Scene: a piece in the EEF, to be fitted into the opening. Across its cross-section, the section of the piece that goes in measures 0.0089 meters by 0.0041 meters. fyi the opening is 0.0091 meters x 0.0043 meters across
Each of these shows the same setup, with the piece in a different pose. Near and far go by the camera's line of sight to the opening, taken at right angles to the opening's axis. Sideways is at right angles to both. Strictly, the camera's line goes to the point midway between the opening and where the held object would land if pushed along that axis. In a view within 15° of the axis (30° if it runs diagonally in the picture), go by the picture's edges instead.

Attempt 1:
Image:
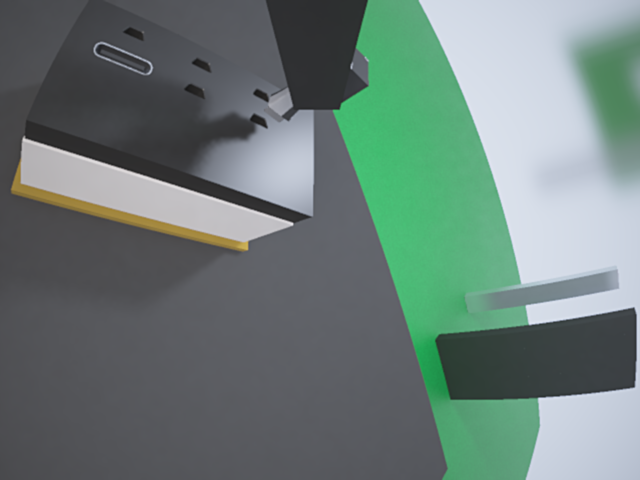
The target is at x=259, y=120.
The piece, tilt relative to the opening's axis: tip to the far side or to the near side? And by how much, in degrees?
near side, 4°
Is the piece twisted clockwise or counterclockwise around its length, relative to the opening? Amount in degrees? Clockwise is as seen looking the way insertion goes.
clockwise, 14°
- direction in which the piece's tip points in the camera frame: [-0.71, 0.30, 0.63]

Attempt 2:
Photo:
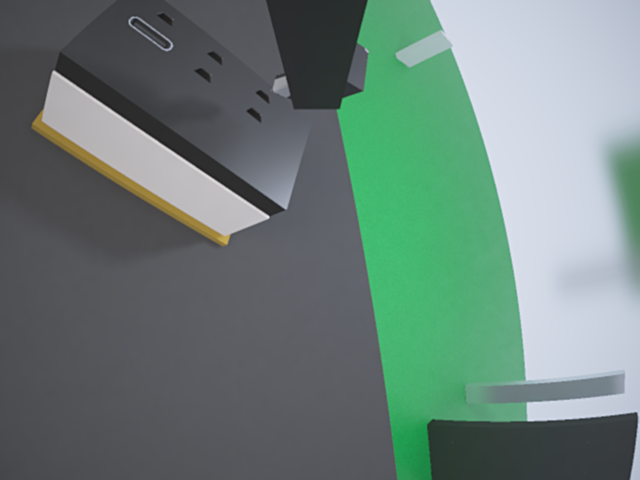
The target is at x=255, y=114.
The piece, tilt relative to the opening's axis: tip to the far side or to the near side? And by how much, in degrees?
far side, 15°
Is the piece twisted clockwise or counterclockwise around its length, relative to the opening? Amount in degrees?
counterclockwise, 18°
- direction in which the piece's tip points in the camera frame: [-0.63, -0.04, 0.77]

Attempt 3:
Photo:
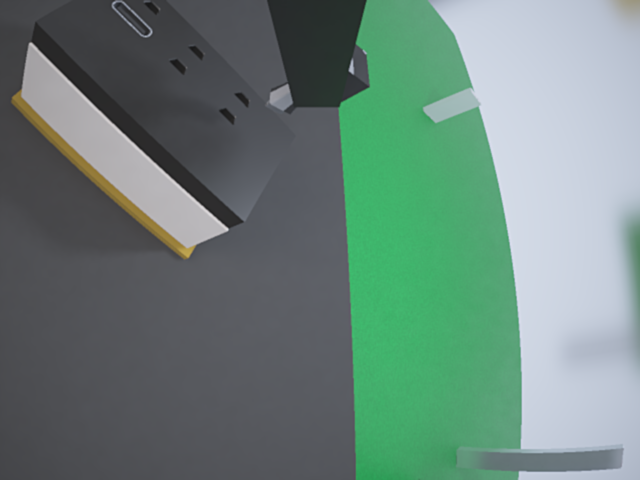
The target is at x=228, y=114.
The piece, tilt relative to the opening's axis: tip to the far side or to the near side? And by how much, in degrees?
far side, 1°
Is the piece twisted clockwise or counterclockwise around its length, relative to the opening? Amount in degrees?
counterclockwise, 26°
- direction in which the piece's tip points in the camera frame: [-0.71, 0.20, 0.68]

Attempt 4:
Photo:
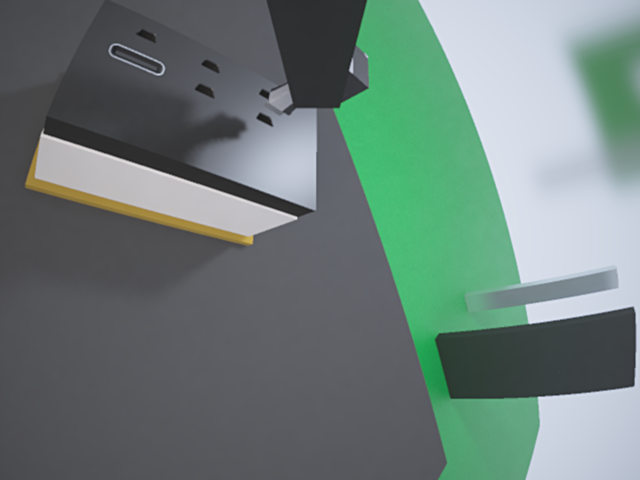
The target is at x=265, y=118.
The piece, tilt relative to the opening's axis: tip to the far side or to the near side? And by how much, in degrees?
0°
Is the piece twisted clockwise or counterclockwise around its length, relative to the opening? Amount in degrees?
clockwise, 5°
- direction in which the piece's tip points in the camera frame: [-0.72, 0.21, 0.66]

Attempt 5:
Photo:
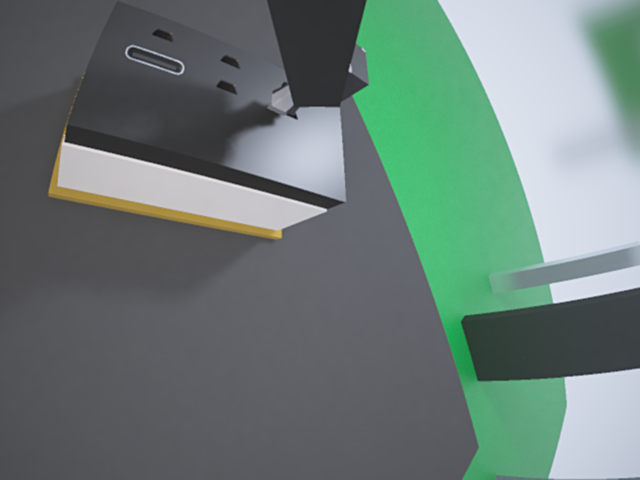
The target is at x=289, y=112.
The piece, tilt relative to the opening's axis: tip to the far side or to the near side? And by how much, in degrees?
0°
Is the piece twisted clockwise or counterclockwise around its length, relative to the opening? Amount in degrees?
clockwise, 3°
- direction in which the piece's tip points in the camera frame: [-0.66, 0.22, 0.72]

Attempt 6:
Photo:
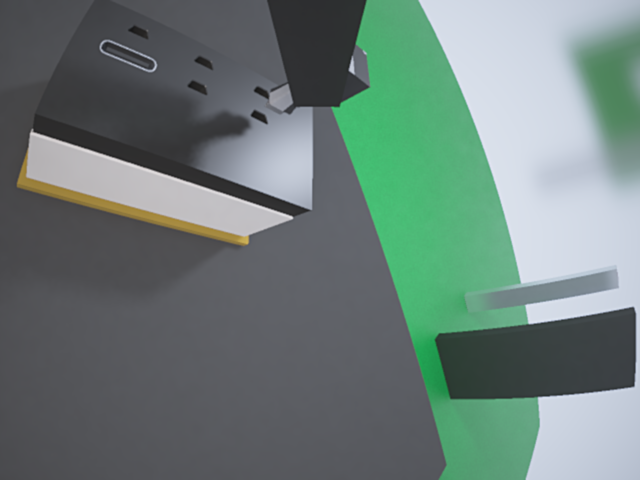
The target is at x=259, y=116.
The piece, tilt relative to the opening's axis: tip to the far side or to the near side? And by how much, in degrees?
0°
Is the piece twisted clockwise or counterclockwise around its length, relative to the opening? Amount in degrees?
0°
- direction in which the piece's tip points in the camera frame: [-0.72, 0.21, 0.67]

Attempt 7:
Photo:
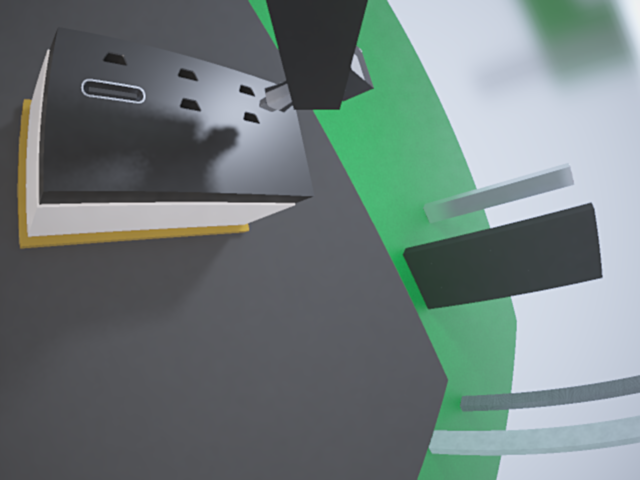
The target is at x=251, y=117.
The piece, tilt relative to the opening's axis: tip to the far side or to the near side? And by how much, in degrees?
near side, 6°
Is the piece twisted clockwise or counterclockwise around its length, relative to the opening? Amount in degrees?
0°
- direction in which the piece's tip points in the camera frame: [-0.83, 0.23, 0.51]
